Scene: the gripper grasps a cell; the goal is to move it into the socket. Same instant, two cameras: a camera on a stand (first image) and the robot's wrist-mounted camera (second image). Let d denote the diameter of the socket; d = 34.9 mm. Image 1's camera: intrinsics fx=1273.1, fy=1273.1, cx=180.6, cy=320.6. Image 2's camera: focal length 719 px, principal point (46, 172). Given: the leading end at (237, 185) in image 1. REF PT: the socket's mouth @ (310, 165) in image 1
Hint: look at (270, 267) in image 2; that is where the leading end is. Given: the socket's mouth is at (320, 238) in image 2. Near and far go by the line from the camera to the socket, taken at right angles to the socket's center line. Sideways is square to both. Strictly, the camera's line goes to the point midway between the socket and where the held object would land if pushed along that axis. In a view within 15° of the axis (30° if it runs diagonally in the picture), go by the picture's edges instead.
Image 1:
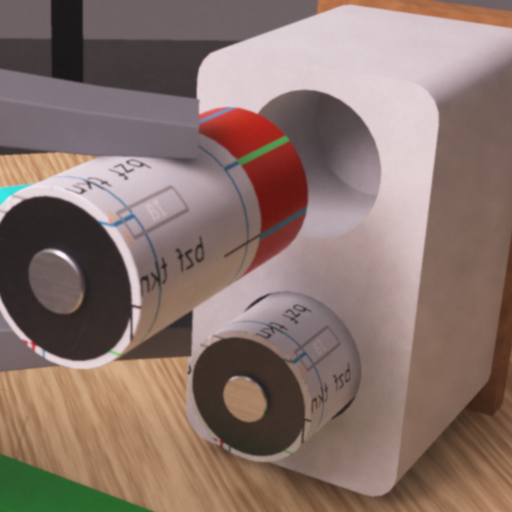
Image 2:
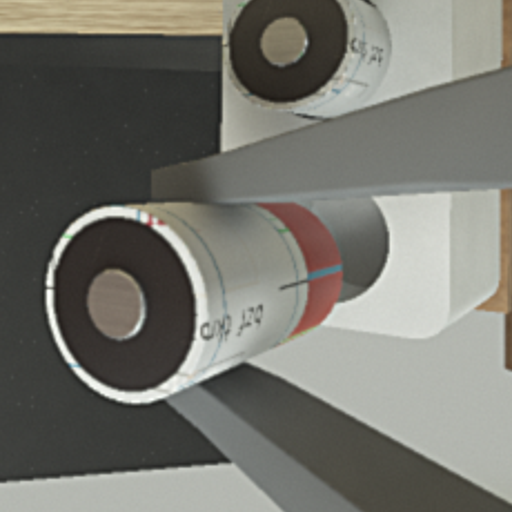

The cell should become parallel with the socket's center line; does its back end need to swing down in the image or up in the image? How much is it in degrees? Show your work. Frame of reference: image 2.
Leading end at (270, 267)
50 mm back along its center line: (153, 295)
If it were straight, that would be at (153, 295)
The difference has a component of 0.0 px up in the image
At about 5.65 px/mm, that's 0.0 / 5.65 = 0.0 mm
Its back end leans asin(0.0 / 50) = 0° that way
=> 0°
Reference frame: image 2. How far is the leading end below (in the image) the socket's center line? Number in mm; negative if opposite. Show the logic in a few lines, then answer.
Leading end at (270, 267), socket at (320, 238)
Gap along the axis ≈ 32.9 mm
Pushed straight in, it lands at (322, 255)
Its miss has a component of 16.3 px down in the image
Scale that way ≈ 3.8 px/mm
Offset = 16.3 / 3.8 = 4.3 mm
=> 4.3
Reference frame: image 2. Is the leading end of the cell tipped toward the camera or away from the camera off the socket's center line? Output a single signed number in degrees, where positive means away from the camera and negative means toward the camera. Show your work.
If it were straight, the cell would be seen about 25° from end-on
It's seen about 25° from end-on
Its back end leans 25 - 25 = 0°
=> 0
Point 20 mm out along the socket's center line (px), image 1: (268, 188)
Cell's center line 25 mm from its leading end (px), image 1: (172, 219)
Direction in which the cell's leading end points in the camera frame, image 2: [0.66, 0.00, 0.75]
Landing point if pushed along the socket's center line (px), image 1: (310, 146)
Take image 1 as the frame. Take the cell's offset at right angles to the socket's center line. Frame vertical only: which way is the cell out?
Toward the top
